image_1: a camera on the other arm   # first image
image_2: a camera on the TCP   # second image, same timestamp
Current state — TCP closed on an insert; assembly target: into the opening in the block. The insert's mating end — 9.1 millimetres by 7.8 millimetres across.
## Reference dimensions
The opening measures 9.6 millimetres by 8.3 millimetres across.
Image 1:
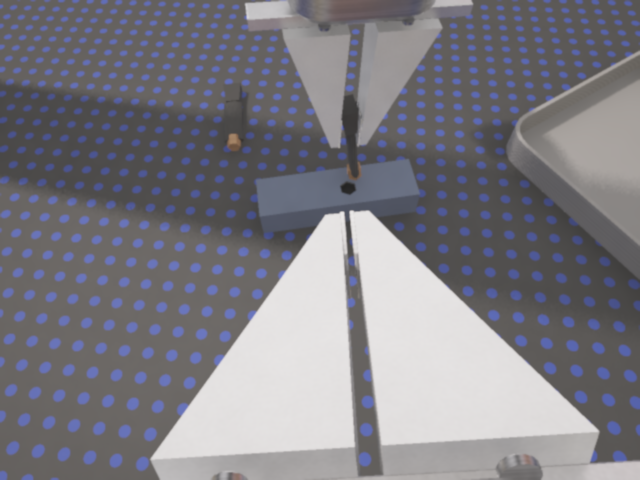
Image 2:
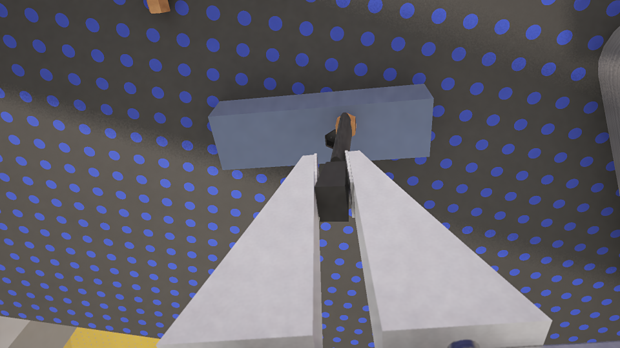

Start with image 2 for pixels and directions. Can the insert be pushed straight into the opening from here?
Not yet. Tilt the insert's tail end 6° right, pivoting on its tip. Move the insert 5.2 mm left and 9.0 mm farther from the camera. Then push it straight in.
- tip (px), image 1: [354, 175]
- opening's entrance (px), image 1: [348, 187]
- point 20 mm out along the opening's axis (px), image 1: [349, 167]
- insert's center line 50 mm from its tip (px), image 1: [348, 118]
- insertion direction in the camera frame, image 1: [0.03, 0.50, 0.86]
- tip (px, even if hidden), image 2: [346, 121]
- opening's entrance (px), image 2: [335, 140]
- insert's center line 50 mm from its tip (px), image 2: [335, 186]
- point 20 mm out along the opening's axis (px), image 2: [335, 162]
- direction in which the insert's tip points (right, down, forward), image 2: [0.16, -0.54, 0.83]
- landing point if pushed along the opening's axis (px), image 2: [346, 121]
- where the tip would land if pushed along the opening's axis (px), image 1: [354, 175]

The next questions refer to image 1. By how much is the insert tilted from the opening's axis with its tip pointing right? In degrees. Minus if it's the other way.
6

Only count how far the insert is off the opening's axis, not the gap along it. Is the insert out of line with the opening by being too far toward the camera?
No

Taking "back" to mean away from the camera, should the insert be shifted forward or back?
forward
